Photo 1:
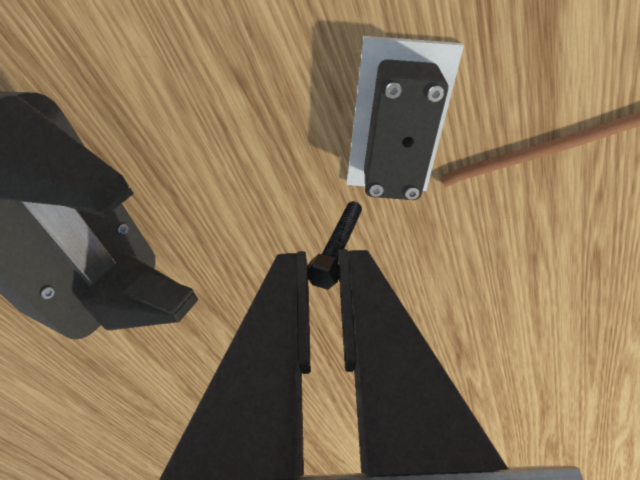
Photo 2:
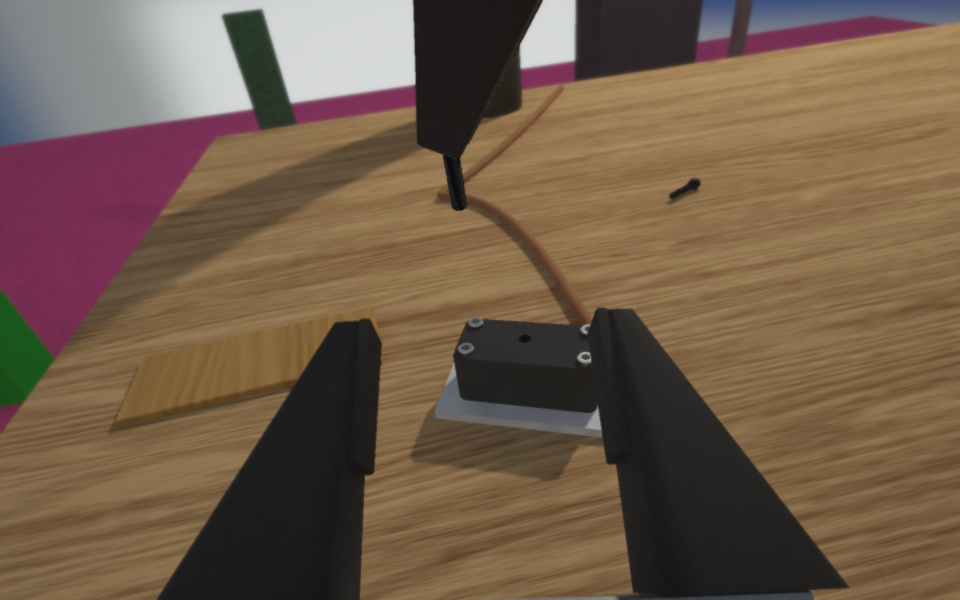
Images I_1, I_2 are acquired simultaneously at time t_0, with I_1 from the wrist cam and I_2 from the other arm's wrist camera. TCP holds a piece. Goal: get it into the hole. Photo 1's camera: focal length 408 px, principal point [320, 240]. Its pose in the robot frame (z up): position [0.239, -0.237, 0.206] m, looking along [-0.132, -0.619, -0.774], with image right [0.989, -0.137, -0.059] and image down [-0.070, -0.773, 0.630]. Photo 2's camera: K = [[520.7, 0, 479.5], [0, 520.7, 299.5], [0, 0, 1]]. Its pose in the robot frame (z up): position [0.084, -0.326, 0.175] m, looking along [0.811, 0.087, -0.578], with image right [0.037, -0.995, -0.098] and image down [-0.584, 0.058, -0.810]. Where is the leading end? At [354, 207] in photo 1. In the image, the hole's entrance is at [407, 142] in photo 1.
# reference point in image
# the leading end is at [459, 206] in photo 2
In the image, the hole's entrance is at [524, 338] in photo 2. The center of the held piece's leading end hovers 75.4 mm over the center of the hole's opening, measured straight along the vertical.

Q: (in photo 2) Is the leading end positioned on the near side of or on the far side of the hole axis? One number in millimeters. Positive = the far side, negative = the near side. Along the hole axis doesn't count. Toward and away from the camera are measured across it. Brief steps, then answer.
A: Photo 2: leading end at [459, 206], hole at [524, 338]
Photo 1: leading end at [354, 207], hole at [407, 142]
Let g be the gap along the axis, d the offset away from photo 2's camera, and s the offset to the right in photo 2
s ≈ -19.1 mm
In photo 2 it looks 42.6 mm out along the axis: 0.77 g + 0.64 d + 0.04 s = 42.6
In photo 1 it looks -19.6 mm across the axis (right is positive): 0.99 d - 0.15 s = -19.6
Solving: g = 75.2 mm, d = -22.7 mm
=> -22.7
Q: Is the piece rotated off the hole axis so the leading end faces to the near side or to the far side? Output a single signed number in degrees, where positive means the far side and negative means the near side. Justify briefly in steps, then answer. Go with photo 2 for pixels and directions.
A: Leading end at [459, 206]
10 mm back along its center line: [455, 181]
If it were straight, that would be at [455, 176]
The difference has a component of 3.7 px to the near side
At about 1.29 px/mm, that's 3.7 / 1.29 = 2.9 mm
Its rear end leans asin(2.9 / 10) = 17° that way, so its leading end points to the far side
=> 17
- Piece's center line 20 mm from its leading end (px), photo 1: [333, 250]
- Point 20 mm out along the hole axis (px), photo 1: [413, 163]
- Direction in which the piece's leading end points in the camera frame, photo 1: [0.34, -0.63, 0.70]
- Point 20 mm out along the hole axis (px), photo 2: [522, 301]
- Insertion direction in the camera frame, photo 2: [0.10, 0.81, 0.58]
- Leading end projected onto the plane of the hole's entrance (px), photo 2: [482, 379]
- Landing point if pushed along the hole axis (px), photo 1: [353, 111]
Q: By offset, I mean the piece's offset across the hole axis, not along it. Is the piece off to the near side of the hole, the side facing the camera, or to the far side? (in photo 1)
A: near
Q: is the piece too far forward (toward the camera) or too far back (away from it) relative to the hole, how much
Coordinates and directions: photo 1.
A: too far forward, 19.6 mm
